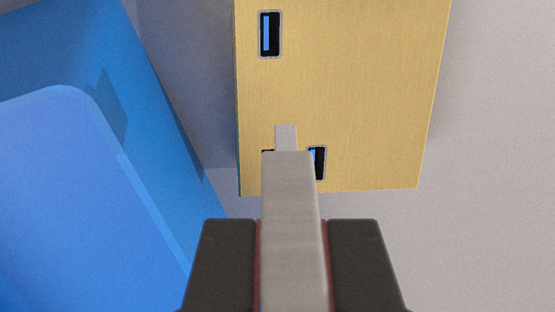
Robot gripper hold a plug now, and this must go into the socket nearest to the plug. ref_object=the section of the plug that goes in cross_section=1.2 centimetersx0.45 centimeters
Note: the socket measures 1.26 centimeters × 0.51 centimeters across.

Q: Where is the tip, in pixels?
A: (284, 148)

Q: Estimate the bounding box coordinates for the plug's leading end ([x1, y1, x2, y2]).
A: [274, 123, 296, 171]

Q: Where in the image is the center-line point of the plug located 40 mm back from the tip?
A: (291, 282)

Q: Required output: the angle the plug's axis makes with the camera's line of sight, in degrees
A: 33.6°

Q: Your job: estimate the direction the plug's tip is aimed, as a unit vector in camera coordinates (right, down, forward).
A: [-0.01, -0.60, 0.80]

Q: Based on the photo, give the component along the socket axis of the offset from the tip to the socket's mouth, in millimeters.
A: 45.7 mm

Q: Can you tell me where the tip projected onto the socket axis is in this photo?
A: (287, 133)

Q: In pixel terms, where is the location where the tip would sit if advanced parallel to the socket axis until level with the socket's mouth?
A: (268, 48)

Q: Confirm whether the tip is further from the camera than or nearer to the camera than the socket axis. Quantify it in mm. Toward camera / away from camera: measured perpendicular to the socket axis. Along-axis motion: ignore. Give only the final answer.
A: Further, 3.7 mm

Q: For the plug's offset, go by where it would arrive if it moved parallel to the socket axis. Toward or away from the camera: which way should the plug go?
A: Toward the camera

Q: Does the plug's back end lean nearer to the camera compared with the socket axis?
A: Yes

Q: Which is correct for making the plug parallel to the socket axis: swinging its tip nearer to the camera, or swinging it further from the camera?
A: Nearer

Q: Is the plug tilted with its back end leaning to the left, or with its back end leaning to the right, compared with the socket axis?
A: Left

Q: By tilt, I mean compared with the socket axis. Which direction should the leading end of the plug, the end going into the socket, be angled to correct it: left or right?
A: left
